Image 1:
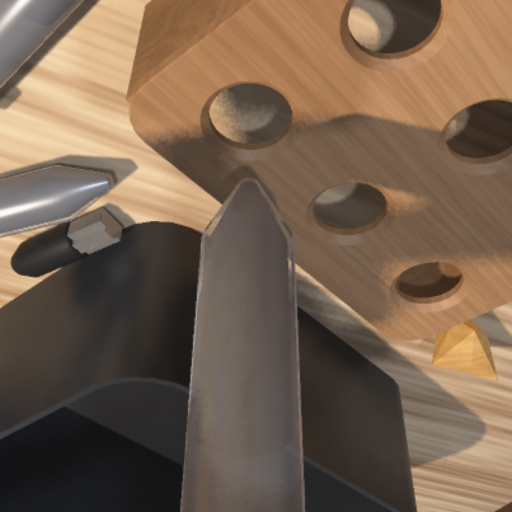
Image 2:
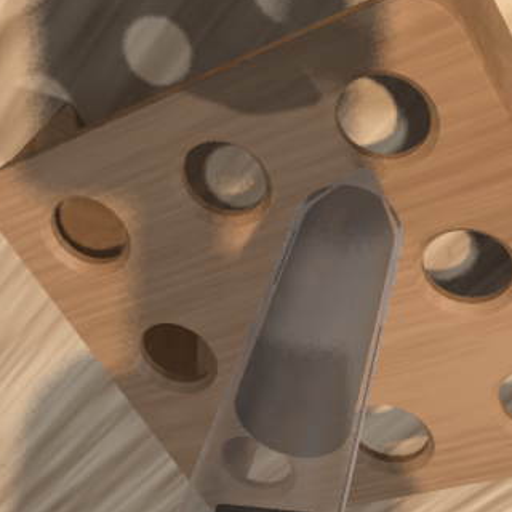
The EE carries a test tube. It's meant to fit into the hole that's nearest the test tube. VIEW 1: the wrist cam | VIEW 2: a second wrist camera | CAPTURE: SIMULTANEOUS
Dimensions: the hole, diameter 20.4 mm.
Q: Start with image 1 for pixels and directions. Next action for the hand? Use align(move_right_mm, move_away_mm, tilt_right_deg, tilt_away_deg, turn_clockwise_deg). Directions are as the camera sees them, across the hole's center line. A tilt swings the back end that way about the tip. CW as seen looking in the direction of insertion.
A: align(0.1, 0.1, 0, 0, 0)

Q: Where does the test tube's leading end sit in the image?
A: (248, 185)

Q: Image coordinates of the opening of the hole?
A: (250, 123)

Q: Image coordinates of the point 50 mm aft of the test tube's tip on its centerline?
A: (245, 382)

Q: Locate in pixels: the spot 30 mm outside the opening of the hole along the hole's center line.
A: (249, 211)

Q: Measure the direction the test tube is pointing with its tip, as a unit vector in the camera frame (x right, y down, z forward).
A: [0.00, -0.72, 0.69]

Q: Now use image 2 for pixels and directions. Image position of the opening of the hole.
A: (381, 122)

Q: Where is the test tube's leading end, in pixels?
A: (364, 178)

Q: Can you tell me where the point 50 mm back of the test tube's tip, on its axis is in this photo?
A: (307, 363)

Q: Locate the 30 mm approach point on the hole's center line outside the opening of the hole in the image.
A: (356, 202)

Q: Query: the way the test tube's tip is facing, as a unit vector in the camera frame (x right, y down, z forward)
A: [0.25, -0.48, 0.84]

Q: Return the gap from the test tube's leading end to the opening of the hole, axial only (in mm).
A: 22.1 mm

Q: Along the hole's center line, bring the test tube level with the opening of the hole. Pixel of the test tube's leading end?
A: (381, 122)

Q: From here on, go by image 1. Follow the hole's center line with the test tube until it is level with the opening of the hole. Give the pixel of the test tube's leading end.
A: (250, 122)
